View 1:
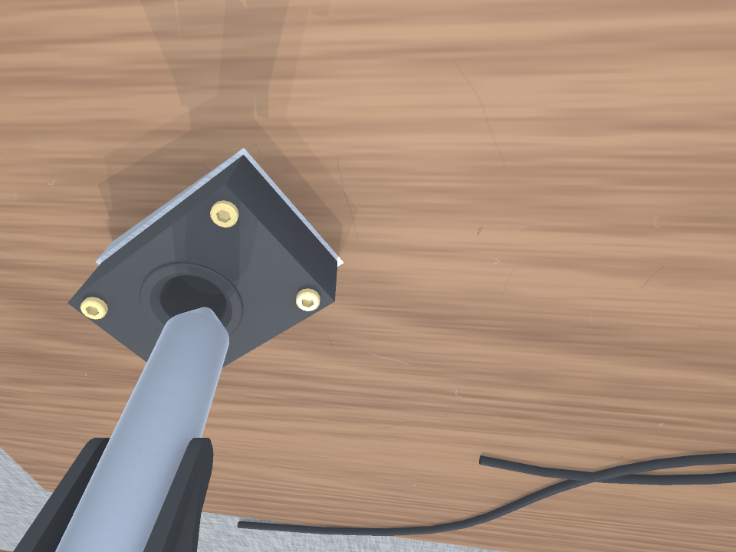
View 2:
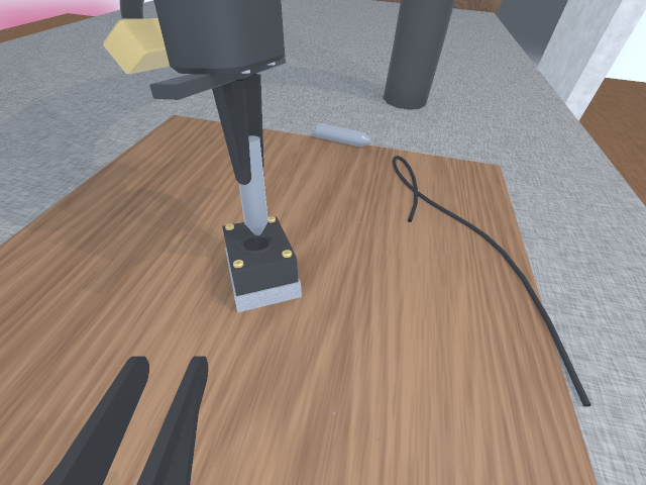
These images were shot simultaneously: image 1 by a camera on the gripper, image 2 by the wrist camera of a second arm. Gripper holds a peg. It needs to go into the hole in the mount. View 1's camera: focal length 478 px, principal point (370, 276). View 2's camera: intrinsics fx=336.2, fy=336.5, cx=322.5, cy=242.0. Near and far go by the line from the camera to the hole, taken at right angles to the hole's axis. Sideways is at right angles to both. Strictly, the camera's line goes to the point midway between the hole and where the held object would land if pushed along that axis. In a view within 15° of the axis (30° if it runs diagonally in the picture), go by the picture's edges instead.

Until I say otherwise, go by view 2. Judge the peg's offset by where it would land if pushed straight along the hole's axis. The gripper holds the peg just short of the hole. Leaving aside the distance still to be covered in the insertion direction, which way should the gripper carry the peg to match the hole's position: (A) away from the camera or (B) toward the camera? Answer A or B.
B

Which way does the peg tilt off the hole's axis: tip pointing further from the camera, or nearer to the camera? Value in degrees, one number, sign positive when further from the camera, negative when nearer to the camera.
-1

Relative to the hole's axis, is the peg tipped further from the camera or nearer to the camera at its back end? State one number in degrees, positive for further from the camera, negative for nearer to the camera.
1

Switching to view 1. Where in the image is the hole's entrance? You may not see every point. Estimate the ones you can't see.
(191, 306)

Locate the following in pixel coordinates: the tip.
(205, 313)

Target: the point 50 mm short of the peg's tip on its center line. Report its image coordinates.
(145, 471)

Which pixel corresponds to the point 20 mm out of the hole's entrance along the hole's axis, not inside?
(168, 354)

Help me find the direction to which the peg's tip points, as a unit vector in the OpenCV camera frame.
[-0.05, -0.56, 0.83]

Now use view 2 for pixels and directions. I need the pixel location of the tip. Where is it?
(257, 233)

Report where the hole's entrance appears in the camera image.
(255, 241)

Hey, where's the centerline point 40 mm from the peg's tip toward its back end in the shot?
(251, 183)

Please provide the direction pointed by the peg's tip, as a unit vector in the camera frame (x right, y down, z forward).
[0.01, 0.85, 0.52]

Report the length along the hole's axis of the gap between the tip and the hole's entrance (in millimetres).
4 mm

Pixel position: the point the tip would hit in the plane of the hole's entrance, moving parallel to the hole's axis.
(258, 237)

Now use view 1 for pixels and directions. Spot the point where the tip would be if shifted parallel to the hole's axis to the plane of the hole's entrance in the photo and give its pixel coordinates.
(209, 306)

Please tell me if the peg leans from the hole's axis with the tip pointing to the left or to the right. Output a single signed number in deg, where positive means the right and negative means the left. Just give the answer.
-1

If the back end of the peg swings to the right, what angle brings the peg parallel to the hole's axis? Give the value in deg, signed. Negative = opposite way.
-1
